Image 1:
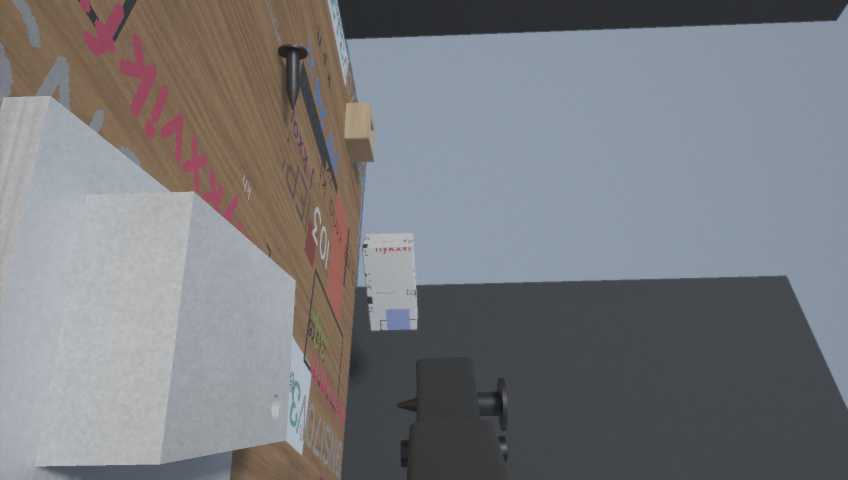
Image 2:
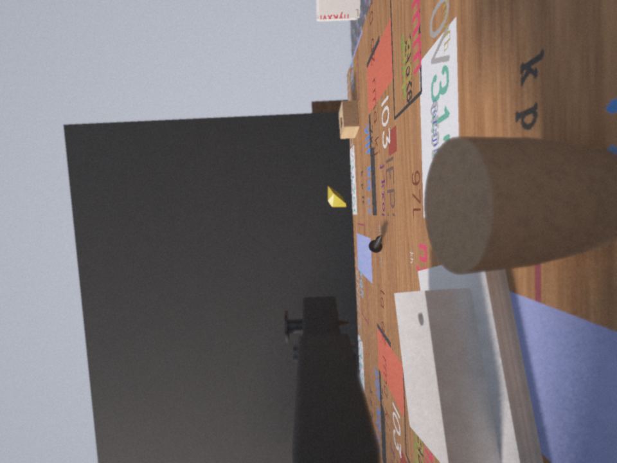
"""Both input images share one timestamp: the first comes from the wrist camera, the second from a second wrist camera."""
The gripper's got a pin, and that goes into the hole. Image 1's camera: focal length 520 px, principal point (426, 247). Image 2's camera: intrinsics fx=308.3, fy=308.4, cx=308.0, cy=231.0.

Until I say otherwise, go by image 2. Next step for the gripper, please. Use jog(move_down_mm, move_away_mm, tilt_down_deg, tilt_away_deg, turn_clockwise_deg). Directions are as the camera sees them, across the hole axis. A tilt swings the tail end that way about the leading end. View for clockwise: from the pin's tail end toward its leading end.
jog(-0.1, 0.2, 0, 0, 0)
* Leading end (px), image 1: (397, 405)
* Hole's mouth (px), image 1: (275, 407)
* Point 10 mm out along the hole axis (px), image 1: (315, 406)
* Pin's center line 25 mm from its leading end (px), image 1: (499, 403)
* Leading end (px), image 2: (348, 322)
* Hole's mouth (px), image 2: (420, 318)
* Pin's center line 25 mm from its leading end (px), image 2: (288, 326)
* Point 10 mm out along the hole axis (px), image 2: (397, 319)
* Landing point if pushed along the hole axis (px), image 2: (420, 318)
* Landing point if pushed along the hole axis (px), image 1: (275, 407)
